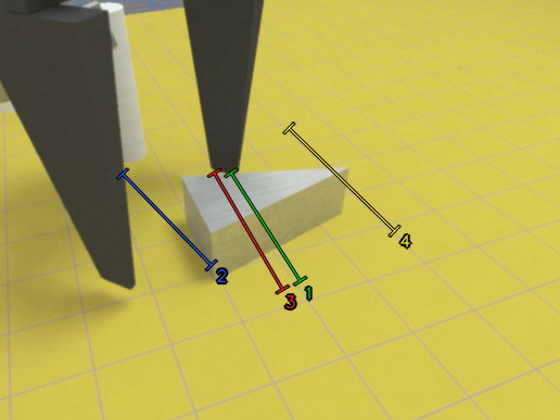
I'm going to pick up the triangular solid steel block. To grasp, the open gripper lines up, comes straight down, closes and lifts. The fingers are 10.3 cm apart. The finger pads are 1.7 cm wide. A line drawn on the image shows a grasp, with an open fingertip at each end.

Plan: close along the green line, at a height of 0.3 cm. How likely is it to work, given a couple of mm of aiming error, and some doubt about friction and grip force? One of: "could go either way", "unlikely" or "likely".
likely
